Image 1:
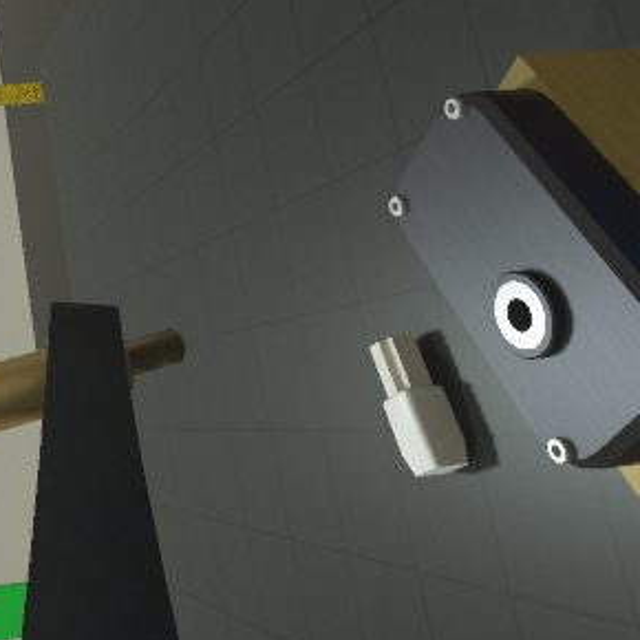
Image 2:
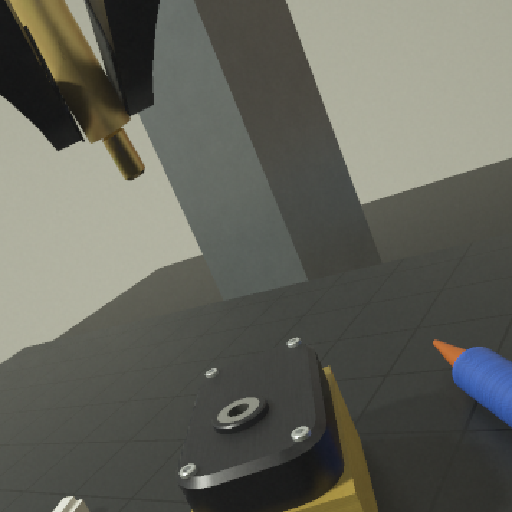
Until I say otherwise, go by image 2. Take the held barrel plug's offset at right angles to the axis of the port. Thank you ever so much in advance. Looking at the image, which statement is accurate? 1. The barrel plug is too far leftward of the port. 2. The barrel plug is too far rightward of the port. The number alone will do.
2
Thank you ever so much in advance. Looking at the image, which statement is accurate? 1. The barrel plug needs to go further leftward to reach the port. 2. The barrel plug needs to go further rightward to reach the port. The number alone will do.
1
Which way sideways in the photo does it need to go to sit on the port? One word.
left
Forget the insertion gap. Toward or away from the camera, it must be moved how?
Away from the camera
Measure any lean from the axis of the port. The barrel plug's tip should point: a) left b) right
a
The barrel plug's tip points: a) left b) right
b
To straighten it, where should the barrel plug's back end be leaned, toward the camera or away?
It should be leaned away from the camera.
